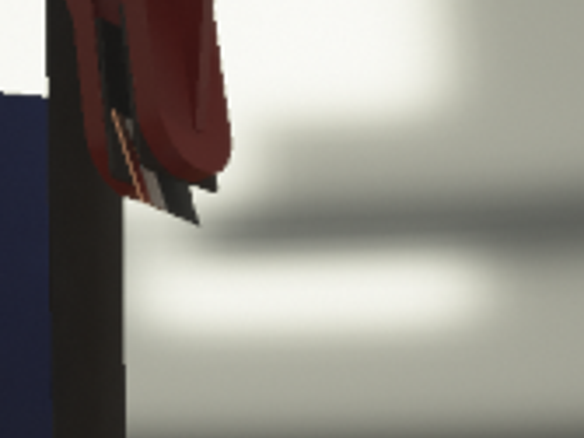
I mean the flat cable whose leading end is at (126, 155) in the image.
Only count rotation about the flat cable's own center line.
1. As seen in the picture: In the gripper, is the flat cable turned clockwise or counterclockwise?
Counterclockwise
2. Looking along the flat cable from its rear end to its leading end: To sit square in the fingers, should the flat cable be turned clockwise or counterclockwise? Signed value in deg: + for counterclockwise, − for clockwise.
+8
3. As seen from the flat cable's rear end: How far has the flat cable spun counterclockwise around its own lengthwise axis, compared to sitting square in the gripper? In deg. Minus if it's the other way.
-8
